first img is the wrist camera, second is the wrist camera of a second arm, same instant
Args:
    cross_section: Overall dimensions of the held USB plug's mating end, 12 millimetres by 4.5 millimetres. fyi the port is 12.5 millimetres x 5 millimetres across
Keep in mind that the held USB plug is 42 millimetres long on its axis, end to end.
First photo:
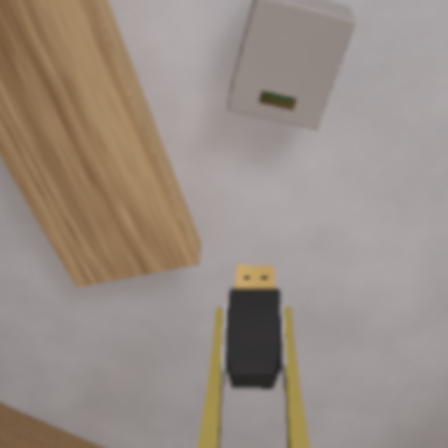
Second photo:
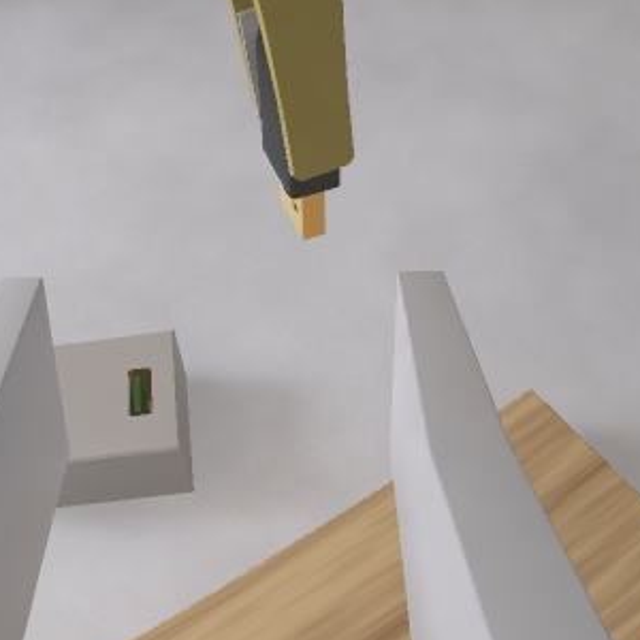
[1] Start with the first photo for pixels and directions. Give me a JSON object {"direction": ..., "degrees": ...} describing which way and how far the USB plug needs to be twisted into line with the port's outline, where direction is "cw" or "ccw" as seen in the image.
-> {"direction": "cw", "degrees": 14}
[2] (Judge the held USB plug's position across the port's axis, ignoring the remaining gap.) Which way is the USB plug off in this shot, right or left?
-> It's off to the left.
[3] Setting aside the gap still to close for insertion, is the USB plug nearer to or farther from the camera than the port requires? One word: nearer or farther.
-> farther
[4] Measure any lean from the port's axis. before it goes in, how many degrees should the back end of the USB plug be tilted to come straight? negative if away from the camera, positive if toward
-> +3°
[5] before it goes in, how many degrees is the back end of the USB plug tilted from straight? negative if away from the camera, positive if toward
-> -3°
